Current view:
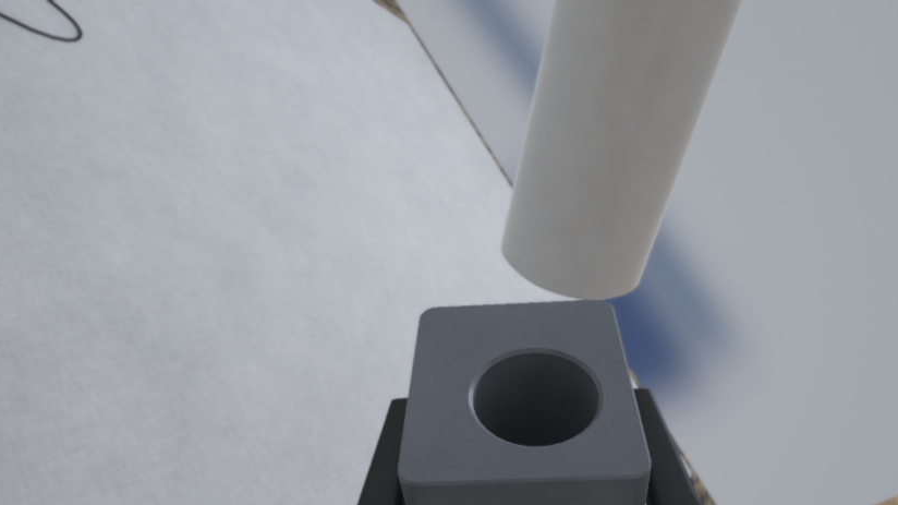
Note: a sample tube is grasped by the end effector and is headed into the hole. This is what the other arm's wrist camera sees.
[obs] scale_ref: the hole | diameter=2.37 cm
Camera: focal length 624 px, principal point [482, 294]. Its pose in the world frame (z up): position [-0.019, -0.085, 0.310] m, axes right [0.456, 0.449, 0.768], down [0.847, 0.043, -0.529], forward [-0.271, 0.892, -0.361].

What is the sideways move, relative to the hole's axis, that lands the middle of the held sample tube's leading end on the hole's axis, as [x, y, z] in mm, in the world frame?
[-5.2, 0.5, -4.2]
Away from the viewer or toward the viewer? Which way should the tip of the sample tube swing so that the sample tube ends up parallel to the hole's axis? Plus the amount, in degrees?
5.8 degrees away
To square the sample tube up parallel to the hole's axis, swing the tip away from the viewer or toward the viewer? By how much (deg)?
5.8 degrees away
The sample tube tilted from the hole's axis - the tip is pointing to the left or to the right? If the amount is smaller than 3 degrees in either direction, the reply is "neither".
left
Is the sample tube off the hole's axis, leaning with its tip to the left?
yes
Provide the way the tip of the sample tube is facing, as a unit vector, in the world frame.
[0.47, 0.44, -0.77]
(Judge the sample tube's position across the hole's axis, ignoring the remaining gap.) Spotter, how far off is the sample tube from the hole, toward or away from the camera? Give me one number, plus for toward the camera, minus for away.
+4 mm
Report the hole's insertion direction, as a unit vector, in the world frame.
[0.54, 0.61, -0.58]
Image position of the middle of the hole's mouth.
[535, 393]
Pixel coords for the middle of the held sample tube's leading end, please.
[568, 263]
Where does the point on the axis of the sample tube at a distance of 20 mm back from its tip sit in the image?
[606, 136]
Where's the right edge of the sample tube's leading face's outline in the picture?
[630, 276]
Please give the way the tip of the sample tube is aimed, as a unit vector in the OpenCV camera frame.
[-0.18, 0.82, 0.54]
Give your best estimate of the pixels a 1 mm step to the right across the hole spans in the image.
5.3
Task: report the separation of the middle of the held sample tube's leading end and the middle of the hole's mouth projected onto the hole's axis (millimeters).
32
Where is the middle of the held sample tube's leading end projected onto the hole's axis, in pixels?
[531, 251]
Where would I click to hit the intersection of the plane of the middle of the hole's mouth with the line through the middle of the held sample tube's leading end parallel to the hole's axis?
[566, 407]
